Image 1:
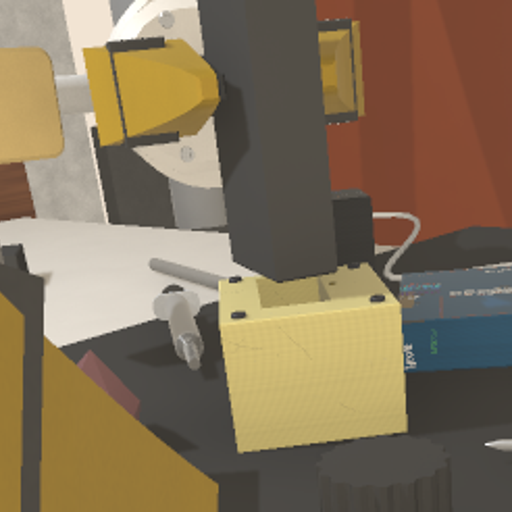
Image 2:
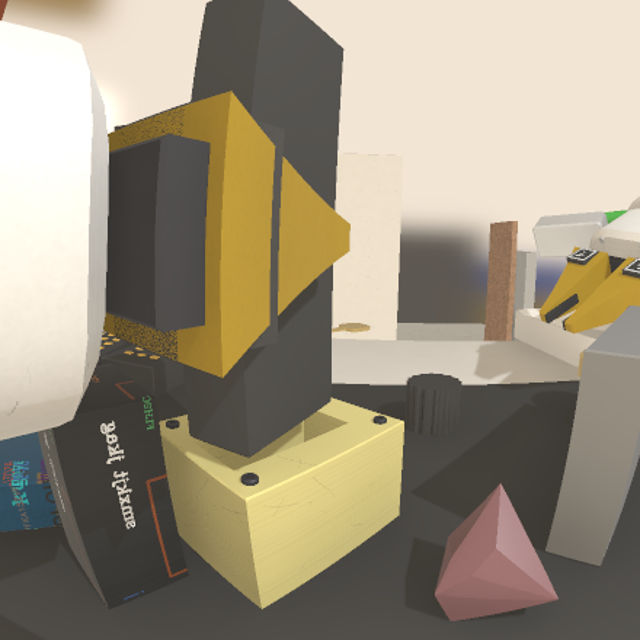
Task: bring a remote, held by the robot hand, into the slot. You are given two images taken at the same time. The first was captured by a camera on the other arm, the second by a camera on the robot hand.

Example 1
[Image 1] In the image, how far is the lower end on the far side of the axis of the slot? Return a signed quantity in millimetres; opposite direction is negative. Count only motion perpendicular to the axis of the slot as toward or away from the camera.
3.5
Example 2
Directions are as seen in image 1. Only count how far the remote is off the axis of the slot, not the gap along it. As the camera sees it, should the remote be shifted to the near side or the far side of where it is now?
the near side
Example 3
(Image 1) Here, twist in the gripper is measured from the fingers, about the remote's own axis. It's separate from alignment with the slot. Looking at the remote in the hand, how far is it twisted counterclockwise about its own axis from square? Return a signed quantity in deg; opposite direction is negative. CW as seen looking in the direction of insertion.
8
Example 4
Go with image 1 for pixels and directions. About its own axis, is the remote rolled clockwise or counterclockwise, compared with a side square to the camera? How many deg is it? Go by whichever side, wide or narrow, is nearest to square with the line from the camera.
counterclockwise, 19°
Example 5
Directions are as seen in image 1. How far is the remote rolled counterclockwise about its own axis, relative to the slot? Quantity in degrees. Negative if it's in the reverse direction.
17
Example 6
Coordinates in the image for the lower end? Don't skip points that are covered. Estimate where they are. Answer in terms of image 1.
[282, 267]
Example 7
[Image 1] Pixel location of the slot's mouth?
[291, 289]
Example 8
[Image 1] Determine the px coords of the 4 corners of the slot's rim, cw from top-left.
[255, 279], [316, 271], [331, 300], [261, 308]
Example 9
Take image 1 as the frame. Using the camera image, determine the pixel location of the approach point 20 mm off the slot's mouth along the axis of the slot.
[283, 219]
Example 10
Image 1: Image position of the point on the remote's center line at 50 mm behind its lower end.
[262, 83]
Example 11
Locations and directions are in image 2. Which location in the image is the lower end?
[266, 420]
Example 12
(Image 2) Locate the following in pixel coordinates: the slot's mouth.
[273, 433]
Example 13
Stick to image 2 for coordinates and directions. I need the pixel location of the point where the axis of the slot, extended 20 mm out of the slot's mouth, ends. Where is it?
[271, 368]
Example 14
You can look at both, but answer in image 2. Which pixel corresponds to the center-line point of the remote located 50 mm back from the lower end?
[265, 236]
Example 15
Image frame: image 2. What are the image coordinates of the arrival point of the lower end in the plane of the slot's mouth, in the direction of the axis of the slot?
[267, 438]
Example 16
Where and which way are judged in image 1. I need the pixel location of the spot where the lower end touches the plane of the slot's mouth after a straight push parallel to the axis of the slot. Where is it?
[284, 287]
